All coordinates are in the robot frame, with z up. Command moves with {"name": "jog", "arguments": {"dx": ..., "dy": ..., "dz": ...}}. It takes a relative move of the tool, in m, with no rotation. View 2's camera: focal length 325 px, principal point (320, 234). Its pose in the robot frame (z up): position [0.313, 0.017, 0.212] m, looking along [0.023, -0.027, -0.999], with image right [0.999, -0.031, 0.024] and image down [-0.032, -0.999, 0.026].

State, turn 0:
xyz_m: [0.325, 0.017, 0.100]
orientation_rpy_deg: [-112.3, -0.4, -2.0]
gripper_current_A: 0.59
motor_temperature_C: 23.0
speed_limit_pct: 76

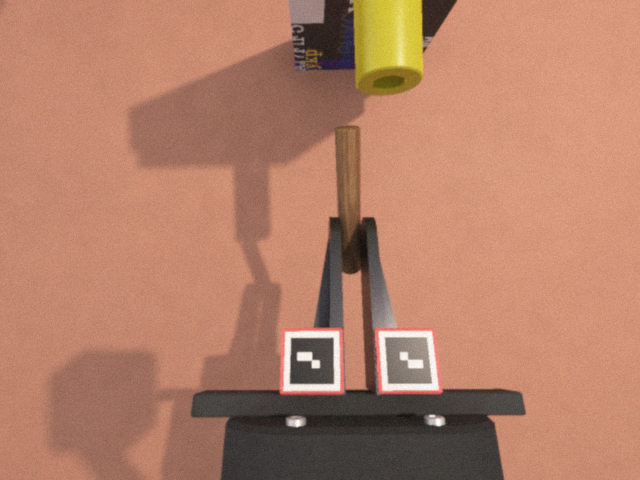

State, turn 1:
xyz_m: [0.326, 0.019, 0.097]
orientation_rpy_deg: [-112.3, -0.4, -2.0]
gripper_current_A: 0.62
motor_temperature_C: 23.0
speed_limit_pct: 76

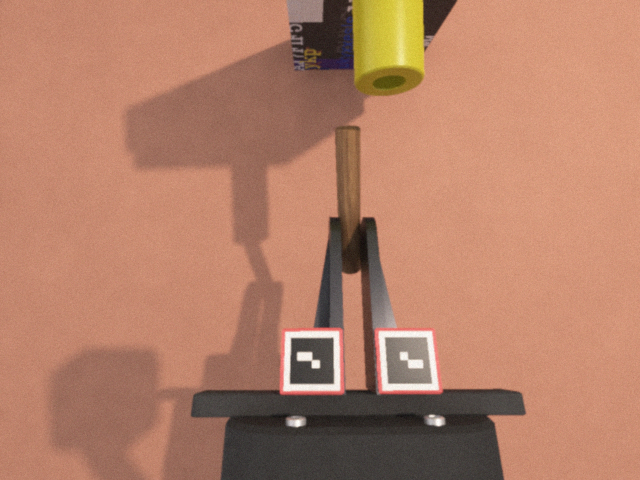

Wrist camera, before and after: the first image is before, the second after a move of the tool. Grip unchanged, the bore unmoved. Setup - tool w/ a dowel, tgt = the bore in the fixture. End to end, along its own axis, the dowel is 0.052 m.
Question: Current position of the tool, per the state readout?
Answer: [0.326, 0.019, 0.097]

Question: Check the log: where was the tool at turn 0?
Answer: [0.325, 0.017, 0.100]
